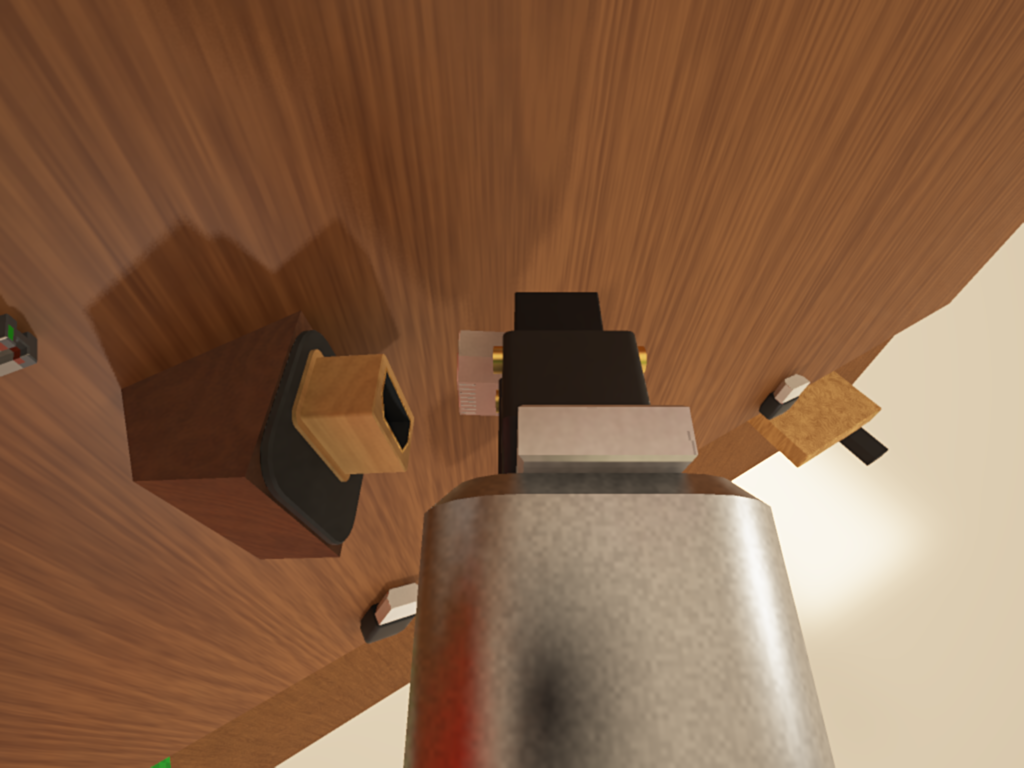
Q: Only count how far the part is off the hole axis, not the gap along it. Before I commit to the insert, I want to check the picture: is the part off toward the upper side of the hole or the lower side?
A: It's off toward the upper side in the picture.
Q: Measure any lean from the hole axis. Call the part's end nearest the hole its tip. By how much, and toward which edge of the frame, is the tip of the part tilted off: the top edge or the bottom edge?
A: 5° toward the top edge
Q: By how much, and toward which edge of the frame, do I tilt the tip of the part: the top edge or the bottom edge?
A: 5° toward the bottom edge
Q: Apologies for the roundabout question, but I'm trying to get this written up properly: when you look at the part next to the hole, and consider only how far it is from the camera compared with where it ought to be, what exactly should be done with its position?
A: Move it farther from the camera
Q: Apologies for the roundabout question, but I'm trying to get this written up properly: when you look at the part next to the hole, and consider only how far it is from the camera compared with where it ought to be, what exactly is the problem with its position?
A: It's too close to the camera
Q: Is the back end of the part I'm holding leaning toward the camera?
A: No.
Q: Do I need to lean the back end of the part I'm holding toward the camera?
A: Yes.
